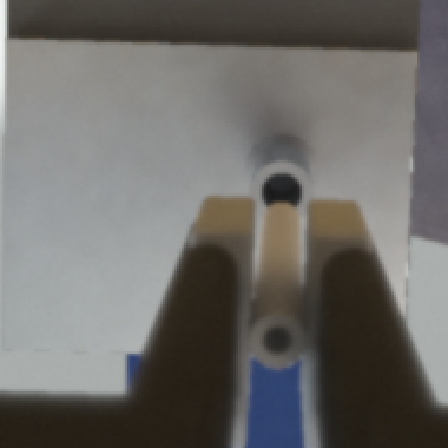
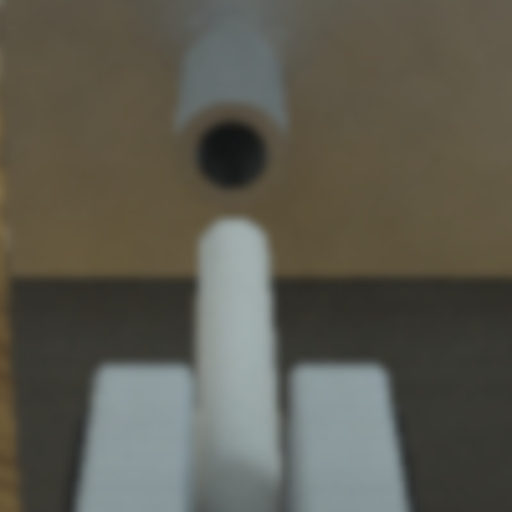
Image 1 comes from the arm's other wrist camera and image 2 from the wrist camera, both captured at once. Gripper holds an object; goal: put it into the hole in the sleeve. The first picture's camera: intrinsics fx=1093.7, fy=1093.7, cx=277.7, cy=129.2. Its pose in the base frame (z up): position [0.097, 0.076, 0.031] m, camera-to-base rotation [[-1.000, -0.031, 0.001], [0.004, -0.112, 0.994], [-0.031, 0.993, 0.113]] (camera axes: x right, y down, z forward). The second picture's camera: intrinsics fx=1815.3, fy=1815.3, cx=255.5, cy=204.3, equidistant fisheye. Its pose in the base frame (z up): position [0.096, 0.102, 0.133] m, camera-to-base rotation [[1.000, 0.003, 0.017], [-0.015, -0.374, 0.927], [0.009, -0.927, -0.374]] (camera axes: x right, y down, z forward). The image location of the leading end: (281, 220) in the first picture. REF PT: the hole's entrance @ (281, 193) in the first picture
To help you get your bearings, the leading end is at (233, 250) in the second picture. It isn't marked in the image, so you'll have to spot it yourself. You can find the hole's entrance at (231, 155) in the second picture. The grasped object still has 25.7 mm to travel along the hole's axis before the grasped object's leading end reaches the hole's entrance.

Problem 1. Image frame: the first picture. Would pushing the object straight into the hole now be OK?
Yes. It's lined up and straight, so guide it straight in.
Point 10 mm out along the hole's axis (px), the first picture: (281, 202)
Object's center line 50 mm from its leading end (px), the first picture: (278, 300)
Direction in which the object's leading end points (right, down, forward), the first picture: [0.01, -0.11, 0.99]
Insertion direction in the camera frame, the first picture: [0.00, -0.11, 0.99]
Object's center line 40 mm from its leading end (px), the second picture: (238, 472)
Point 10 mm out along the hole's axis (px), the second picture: (232, 190)
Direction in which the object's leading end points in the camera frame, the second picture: [-0.02, -0.38, 0.93]
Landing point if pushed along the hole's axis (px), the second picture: (232, 153)
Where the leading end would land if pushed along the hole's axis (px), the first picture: (281, 194)
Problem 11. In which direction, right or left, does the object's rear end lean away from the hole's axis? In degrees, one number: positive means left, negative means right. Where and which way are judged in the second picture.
0
